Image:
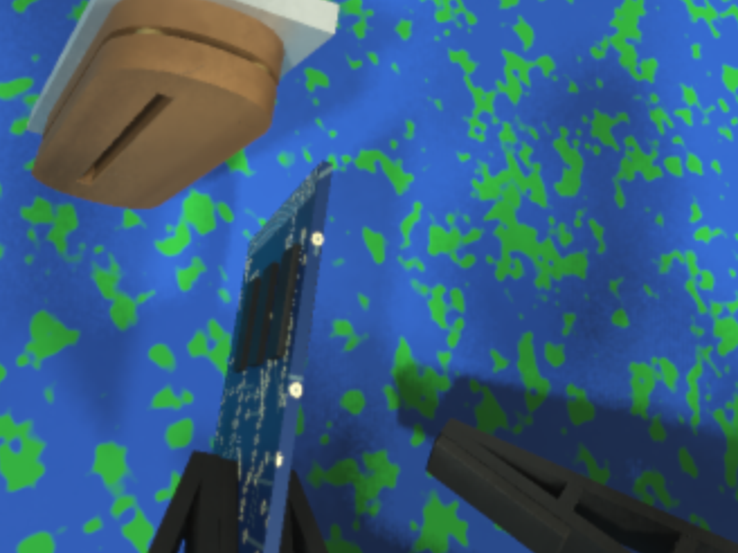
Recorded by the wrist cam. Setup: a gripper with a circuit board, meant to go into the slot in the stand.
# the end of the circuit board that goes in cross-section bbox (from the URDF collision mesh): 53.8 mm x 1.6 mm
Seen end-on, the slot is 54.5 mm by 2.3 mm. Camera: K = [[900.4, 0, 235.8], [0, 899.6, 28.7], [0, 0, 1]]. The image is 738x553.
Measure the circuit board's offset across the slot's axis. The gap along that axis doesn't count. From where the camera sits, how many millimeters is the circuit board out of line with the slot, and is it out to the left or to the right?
27.1 mm, to the right
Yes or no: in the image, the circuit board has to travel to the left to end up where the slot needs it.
Yes
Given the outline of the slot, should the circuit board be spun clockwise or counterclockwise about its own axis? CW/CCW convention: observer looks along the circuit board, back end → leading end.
clockwise
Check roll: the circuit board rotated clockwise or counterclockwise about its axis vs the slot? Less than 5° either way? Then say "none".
counterclockwise
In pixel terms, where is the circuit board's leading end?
[284, 208]
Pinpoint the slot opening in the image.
[118, 147]
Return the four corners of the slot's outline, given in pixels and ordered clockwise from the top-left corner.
[157, 94], [174, 99], [90, 184], [78, 181]
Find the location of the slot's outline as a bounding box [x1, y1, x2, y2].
[78, 94, 174, 184]
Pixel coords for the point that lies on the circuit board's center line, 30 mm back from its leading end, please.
[250, 418]
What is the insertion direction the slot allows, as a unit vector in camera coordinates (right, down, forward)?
[0.19, -0.88, 0.43]
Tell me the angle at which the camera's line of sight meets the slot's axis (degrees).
73°
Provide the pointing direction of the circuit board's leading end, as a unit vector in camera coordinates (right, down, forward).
[0.18, -0.89, 0.42]
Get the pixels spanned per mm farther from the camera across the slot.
2.0
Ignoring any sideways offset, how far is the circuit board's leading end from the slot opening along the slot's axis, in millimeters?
4.5 mm
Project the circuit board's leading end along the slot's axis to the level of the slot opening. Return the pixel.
[288, 180]
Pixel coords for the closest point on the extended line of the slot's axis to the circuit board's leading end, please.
[111, 174]
